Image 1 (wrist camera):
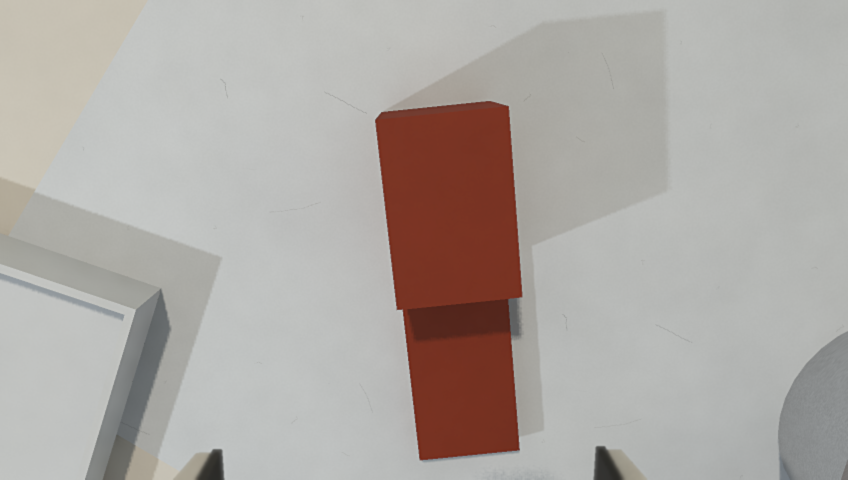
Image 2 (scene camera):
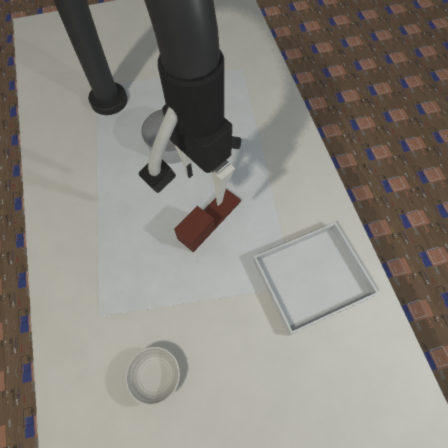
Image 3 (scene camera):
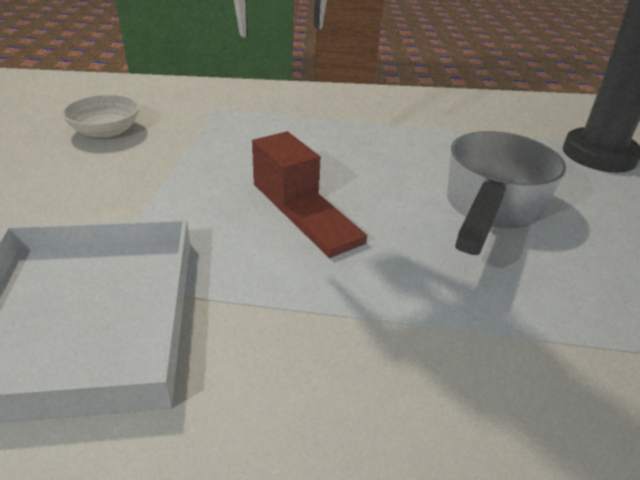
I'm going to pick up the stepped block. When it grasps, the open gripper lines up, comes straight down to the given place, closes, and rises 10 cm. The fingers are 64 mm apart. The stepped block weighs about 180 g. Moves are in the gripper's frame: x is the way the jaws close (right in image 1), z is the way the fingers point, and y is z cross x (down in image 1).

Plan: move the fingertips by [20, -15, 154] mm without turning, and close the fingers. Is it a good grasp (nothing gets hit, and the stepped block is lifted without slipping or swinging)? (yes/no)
yes

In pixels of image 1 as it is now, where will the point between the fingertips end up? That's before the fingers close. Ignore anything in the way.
[460, 215]

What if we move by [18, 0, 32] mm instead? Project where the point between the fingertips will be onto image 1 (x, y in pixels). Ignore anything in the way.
[490, 388]

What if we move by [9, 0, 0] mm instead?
[461, 468]

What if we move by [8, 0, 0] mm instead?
[457, 468]

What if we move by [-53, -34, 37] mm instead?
[159, 230]

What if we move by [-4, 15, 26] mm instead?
[391, 463]
